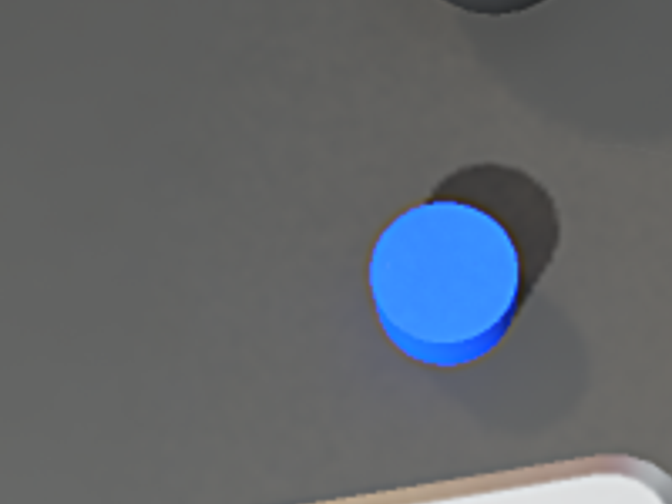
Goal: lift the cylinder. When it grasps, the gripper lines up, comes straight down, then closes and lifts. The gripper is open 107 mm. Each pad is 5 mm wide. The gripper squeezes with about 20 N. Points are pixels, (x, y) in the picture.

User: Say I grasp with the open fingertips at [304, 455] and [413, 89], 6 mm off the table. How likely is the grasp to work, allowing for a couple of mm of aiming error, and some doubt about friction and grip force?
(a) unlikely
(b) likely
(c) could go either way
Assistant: a
